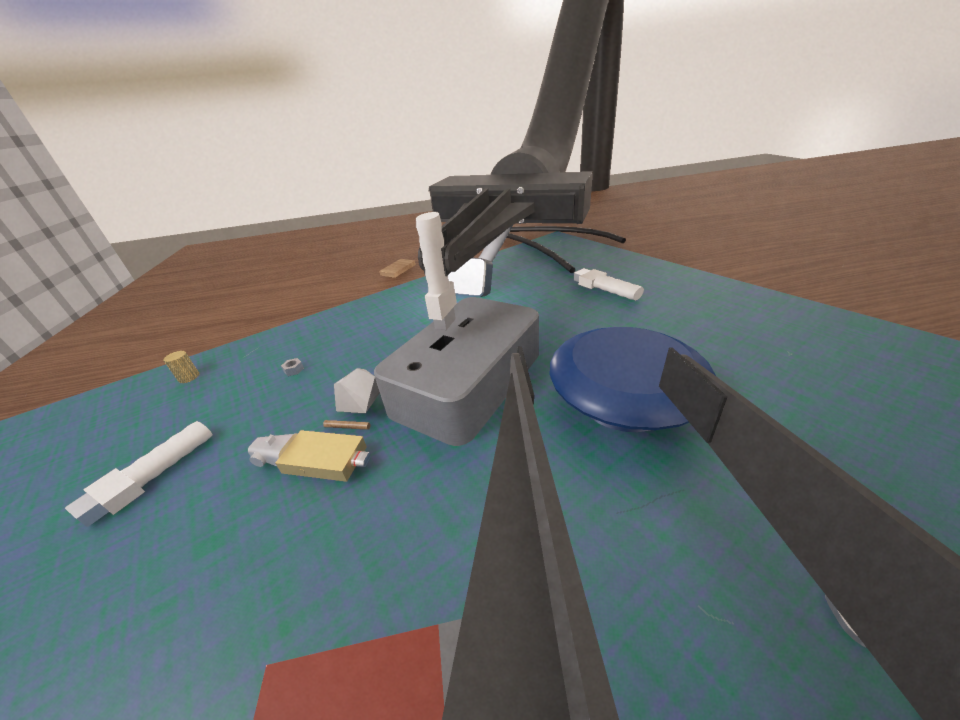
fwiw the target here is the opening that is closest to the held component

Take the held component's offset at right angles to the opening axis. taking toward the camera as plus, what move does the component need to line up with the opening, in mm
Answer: +5.5 mm
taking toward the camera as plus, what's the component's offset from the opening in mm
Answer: -5.5 mm
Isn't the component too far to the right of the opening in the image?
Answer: Yes
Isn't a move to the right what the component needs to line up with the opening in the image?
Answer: No
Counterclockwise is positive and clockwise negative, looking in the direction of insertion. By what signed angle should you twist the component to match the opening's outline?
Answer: -11°
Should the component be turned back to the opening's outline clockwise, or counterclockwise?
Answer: clockwise
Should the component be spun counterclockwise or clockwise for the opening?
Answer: Clockwise
